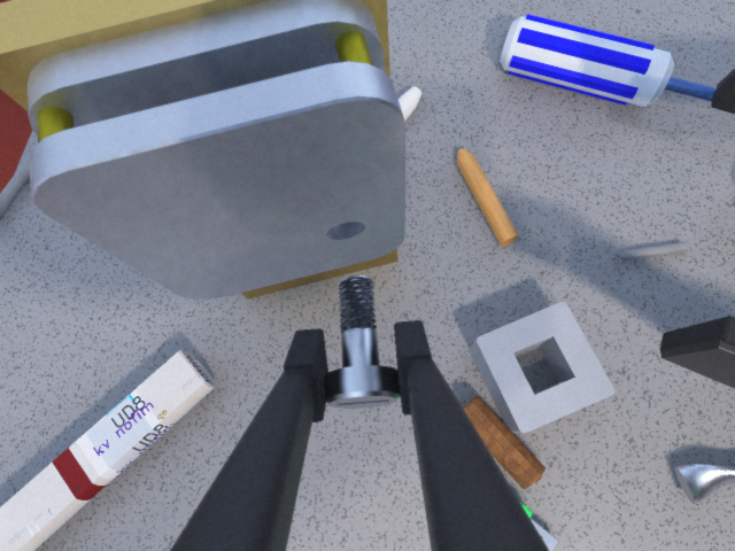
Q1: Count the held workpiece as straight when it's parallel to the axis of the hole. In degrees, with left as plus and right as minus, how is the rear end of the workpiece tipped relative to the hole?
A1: +9°
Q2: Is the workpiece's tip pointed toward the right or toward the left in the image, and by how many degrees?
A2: Toward the right, 9°
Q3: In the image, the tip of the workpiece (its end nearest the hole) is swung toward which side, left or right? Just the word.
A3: right
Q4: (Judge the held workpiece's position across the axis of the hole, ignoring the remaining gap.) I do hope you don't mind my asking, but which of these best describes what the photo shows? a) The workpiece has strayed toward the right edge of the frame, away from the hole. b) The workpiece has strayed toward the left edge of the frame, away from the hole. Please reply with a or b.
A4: b
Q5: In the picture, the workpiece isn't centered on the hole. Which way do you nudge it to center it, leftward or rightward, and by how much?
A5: Rightward, 0.7 mm
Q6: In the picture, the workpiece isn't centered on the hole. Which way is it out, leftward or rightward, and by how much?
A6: Leftward, 0.7 mm
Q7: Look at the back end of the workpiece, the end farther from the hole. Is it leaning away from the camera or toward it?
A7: Toward it
